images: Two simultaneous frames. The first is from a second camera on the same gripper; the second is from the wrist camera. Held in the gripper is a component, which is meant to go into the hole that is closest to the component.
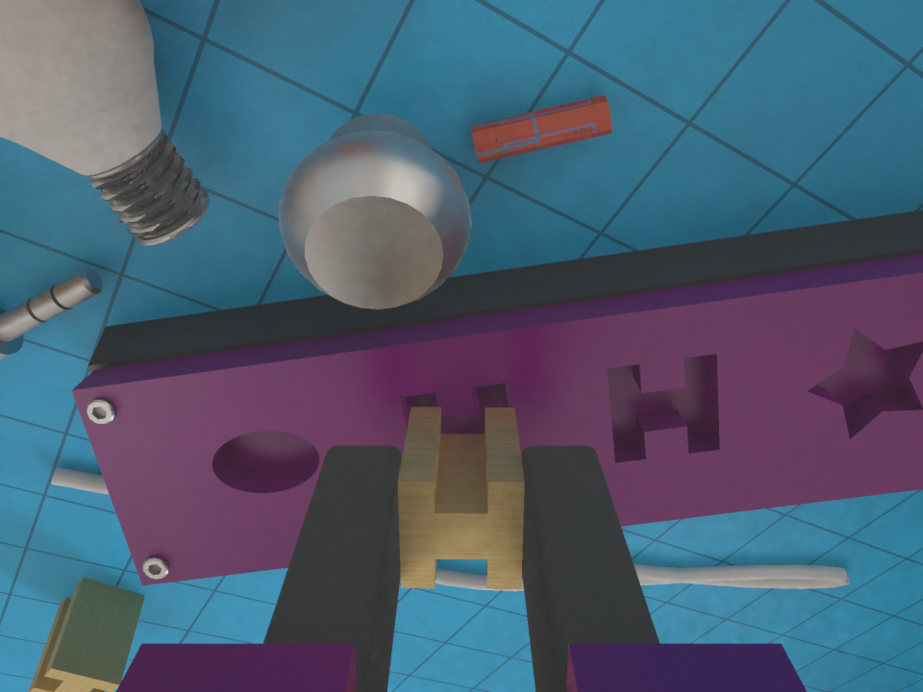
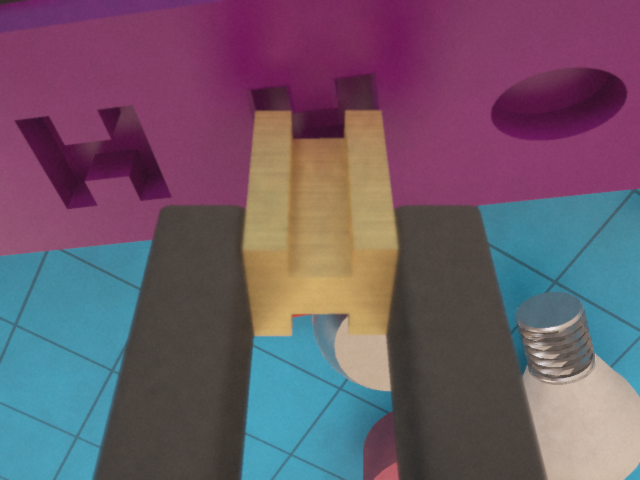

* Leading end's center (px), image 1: [462, 453]
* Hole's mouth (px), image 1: [462, 436]
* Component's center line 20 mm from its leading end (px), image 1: [461, 501]
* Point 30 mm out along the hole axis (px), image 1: [462, 510]
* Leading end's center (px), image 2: [318, 158]
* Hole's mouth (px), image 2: [318, 134]
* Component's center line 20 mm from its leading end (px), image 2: [319, 237]
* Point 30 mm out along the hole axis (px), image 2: [318, 245]
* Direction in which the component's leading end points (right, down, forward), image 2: [-0.01, -0.75, 0.66]
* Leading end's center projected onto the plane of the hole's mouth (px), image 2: [318, 133]
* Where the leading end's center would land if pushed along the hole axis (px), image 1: [462, 437]
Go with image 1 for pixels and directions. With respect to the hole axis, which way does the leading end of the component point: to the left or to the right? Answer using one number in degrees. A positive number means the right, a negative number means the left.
1
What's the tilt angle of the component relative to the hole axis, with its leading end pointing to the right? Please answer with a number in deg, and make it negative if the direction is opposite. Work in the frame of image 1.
1
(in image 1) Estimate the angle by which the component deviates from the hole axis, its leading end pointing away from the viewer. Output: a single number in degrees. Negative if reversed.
2
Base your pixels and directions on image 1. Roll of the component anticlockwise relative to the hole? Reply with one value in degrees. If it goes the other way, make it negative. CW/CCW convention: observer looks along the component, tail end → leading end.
-8
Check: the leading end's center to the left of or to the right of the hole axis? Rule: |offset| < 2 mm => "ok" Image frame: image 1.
ok
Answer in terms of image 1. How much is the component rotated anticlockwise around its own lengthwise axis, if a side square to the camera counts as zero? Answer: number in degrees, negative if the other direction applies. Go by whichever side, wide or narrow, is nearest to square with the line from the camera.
1
